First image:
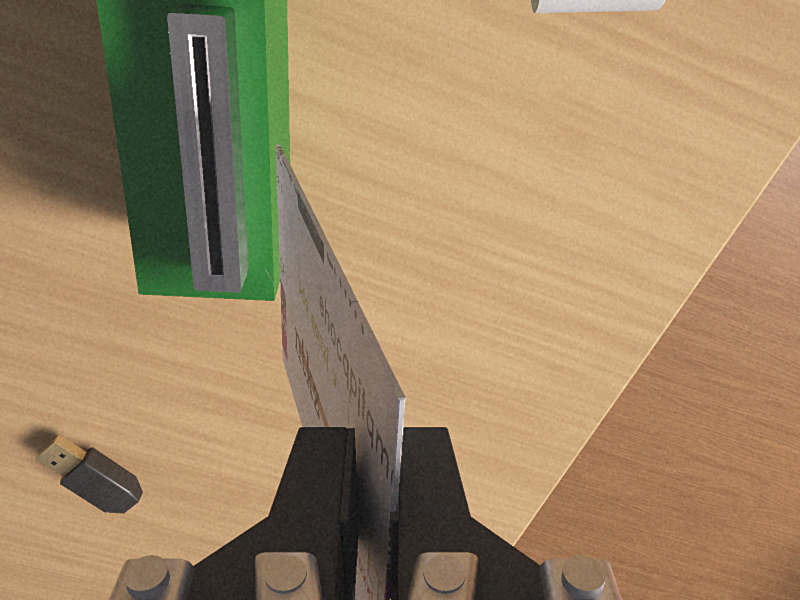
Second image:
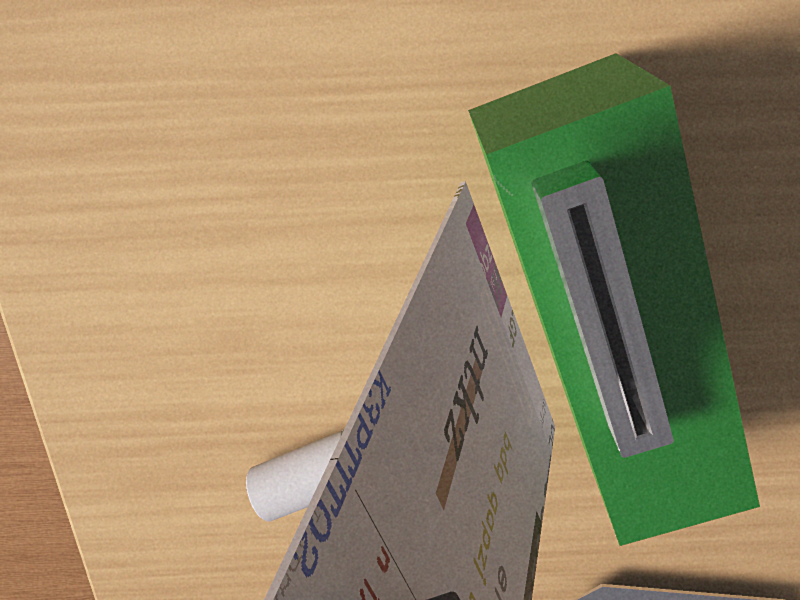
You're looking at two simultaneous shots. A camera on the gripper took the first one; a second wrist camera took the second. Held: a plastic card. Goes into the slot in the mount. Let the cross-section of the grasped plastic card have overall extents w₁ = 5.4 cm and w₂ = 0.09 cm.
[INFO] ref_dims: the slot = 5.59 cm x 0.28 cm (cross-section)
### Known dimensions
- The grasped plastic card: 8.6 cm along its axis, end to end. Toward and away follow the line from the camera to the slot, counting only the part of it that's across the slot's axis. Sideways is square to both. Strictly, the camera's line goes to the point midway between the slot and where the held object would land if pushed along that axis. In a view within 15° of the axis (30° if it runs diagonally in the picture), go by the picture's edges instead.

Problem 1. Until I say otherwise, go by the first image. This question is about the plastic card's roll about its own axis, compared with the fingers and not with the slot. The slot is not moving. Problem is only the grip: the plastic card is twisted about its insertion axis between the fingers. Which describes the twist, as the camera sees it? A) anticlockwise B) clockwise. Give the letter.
B
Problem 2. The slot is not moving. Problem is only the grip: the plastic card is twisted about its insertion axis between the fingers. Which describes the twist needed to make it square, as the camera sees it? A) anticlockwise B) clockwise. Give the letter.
A
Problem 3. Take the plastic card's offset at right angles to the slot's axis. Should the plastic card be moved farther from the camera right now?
No
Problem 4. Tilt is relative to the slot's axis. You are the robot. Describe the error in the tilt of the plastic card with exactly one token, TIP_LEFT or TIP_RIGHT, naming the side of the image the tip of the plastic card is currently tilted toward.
TIP_LEFT
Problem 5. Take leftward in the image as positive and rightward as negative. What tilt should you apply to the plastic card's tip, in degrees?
-15°
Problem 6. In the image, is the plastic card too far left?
No
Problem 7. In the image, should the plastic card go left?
Yes
